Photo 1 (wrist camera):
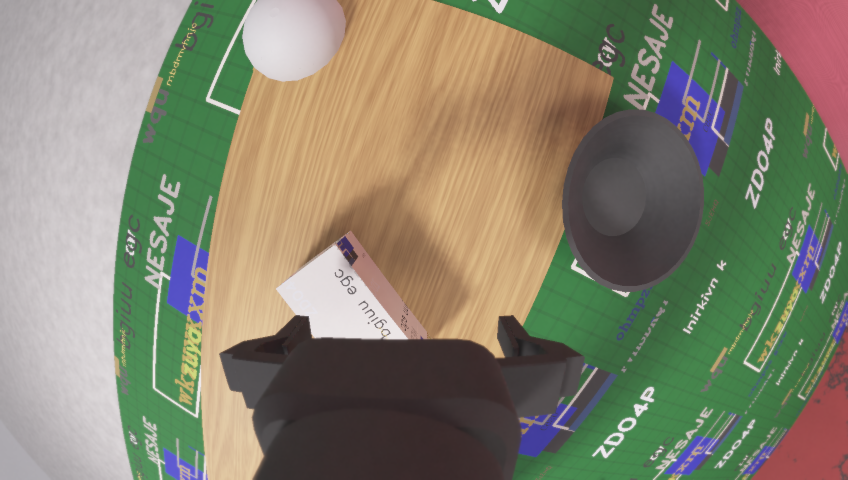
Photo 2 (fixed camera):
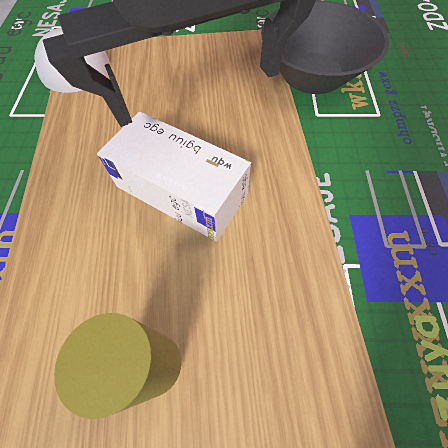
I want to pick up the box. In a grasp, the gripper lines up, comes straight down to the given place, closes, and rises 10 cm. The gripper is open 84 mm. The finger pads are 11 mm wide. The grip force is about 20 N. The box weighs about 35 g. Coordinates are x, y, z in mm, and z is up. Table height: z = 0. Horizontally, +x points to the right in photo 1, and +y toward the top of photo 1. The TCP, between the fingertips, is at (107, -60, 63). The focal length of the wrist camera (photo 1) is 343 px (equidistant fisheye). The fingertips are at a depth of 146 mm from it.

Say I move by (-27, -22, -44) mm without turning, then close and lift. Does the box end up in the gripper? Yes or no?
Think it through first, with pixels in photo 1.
Open fingertips: (295, 324) and (433, 327)
Their height above the table: 19 mm
Way in: clear.
The fingers overlap it by 18 mm from their tips.
Width at the pads: 56 mm
Once gripped, the pads press on it about 20° from head-on.
Weight: about 35 g
Center of mass: (360, 318), 7 mm horizontally from the middle of where it's gripped
The pads can hold that.
Answer: Yes

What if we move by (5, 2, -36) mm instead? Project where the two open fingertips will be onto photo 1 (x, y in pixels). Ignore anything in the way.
(338, 294) and (493, 294)

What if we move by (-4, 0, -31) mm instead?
(320, 301) and (478, 301)
